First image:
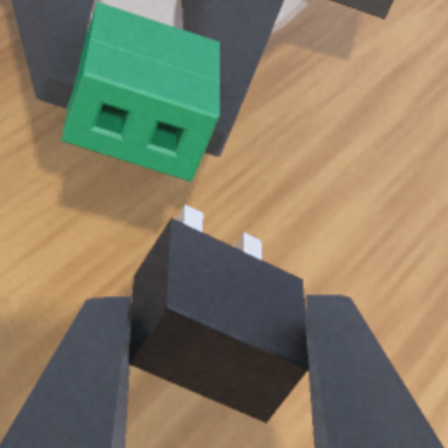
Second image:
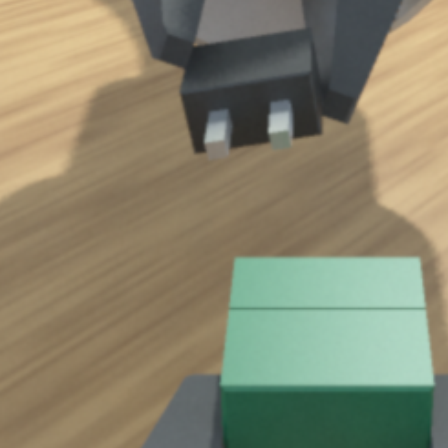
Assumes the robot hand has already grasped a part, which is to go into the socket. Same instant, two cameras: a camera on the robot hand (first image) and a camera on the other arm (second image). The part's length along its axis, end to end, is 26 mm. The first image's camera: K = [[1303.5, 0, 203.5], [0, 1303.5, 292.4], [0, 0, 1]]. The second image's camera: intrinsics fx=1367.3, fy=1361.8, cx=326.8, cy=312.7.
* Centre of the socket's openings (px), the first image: (139, 129)
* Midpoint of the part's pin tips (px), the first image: (218, 230)
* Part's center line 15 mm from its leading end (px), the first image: (218, 305)
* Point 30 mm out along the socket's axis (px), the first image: (126, 251)
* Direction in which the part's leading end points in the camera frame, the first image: [0.01, -0.59, 0.81]
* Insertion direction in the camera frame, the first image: [0.01, -0.59, 0.81]
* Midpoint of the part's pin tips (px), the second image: (248, 145)
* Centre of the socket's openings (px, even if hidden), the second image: (327, 301)
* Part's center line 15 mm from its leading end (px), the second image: (253, 96)
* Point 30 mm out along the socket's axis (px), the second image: (327, 176)
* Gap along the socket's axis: 27.9 mm
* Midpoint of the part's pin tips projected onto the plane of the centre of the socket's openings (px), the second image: (235, 258)
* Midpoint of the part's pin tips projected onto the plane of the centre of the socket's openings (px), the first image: (218, 118)
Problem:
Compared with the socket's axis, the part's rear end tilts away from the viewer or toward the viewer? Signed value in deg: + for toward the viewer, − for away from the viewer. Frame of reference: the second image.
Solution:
0
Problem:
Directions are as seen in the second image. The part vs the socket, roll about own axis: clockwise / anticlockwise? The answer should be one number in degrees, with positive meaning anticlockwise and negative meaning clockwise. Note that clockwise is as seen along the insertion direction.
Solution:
-9
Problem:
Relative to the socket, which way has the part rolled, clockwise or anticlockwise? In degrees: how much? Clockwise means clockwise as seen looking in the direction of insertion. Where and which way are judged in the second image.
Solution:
9 degrees clockwise
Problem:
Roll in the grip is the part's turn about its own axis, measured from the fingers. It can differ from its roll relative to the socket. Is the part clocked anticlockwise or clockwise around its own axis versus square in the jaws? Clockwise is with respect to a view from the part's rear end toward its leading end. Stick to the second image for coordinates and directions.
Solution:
Clockwise
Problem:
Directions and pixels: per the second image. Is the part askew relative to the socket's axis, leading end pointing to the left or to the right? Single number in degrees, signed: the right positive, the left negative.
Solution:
0
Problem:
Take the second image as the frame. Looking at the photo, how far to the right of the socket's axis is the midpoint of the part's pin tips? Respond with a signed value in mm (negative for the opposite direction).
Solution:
-10.0
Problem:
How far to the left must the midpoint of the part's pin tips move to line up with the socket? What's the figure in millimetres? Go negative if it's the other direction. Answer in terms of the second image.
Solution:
-10.0
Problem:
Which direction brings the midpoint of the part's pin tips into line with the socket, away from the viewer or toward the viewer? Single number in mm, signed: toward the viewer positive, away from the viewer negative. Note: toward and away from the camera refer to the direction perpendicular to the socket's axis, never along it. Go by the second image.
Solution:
-4.7
